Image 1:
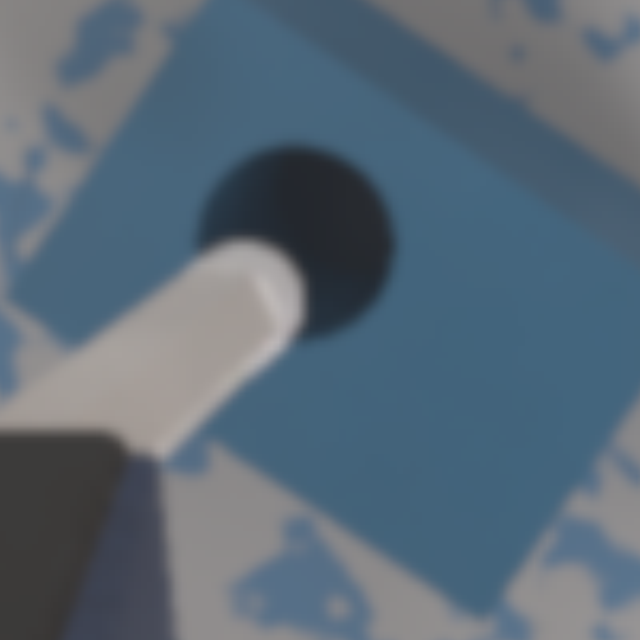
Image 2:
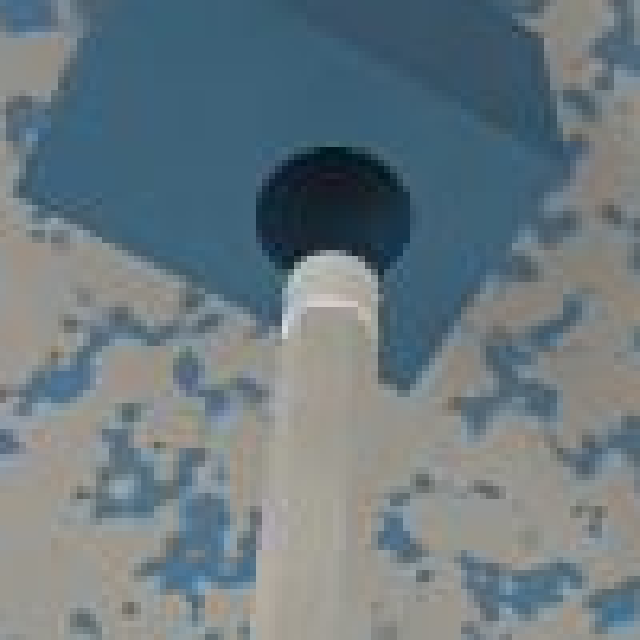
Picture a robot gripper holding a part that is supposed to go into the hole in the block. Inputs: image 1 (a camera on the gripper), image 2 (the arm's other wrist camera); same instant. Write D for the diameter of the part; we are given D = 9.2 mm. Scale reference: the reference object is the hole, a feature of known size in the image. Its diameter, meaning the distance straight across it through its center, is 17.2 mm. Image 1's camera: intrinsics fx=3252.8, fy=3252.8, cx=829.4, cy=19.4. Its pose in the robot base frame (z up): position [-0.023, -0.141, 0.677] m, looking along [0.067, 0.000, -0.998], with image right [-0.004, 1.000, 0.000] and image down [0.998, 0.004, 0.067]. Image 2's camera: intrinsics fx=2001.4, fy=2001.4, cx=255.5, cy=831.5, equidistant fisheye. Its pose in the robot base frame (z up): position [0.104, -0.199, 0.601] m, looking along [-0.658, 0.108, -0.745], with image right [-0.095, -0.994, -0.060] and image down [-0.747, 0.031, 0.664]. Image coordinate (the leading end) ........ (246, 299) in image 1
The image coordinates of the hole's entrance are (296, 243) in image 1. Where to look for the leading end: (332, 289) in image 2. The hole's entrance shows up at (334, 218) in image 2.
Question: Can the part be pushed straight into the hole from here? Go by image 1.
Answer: Yes. It's lined up and straight, so push it straight in.
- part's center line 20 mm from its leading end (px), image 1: (197, 341)
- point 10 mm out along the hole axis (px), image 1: (276, 259)
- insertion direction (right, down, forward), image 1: [0.00, -0.07, 1.00]
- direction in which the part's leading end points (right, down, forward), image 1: [0.00, -0.07, 1.00]
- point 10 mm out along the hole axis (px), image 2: (331, 257)
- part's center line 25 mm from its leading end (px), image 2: (324, 413)
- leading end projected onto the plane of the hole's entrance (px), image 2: (337, 205)
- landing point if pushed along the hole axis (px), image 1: (289, 261)
